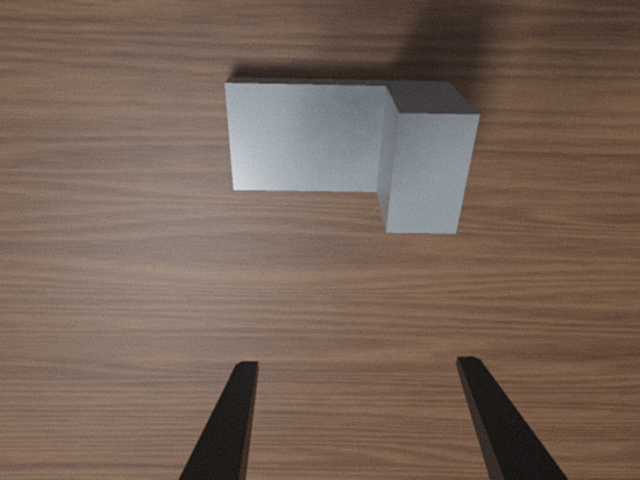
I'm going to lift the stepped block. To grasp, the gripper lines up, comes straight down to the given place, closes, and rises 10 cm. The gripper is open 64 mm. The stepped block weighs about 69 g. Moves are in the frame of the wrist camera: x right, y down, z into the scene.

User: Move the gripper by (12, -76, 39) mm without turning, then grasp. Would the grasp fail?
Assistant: No.

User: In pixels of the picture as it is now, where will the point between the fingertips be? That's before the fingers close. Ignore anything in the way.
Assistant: (378, 150)

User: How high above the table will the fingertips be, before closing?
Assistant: 13 mm

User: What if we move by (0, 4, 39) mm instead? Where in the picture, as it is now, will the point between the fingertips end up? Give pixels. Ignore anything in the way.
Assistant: (349, 346)

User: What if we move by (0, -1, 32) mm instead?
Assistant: (350, 338)

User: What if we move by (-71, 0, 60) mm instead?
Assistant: (189, 328)

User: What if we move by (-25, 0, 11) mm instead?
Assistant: (282, 354)

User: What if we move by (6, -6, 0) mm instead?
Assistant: (375, 343)

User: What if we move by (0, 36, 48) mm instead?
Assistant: (348, 417)

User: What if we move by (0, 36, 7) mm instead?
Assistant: (355, 462)

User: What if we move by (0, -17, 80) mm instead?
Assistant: (344, 285)
